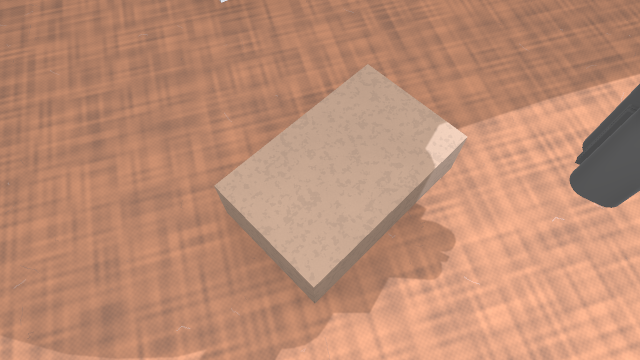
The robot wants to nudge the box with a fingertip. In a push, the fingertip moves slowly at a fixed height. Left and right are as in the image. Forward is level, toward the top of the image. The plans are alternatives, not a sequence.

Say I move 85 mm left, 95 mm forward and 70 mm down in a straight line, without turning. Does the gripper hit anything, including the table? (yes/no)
yes

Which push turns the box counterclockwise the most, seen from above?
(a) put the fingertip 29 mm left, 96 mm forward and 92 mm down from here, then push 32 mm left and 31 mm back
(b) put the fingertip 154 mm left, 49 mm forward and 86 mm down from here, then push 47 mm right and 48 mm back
(b)

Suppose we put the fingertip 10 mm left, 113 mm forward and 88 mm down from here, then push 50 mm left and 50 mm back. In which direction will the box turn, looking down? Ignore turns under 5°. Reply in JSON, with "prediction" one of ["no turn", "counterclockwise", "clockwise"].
{"prediction": "no turn"}

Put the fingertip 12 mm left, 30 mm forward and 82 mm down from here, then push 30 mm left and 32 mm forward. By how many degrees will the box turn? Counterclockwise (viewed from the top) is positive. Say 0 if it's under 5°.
20

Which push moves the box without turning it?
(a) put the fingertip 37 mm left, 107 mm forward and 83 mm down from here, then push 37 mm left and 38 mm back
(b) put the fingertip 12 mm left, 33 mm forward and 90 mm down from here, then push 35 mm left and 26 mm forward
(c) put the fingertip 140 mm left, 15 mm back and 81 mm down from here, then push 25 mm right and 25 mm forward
(c)

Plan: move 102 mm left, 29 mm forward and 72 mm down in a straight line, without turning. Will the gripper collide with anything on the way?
Yes.
